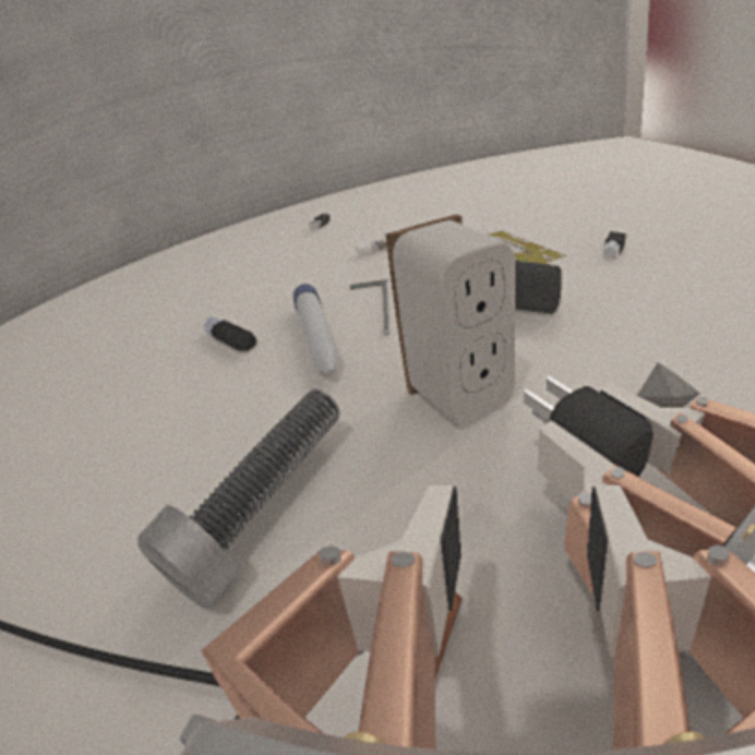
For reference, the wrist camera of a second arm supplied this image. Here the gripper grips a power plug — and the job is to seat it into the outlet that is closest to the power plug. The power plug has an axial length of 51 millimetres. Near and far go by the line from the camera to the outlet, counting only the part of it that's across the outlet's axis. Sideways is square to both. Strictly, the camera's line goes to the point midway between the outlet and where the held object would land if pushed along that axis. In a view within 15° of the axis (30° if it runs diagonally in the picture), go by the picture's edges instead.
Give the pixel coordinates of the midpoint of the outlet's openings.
x=483, y=363
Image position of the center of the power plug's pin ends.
x=535, y=399
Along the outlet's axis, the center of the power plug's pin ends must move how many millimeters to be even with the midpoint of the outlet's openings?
34.6 mm
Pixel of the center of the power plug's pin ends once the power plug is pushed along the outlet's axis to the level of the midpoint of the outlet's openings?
x=483, y=363
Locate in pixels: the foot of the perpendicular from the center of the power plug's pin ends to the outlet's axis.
x=536, y=398
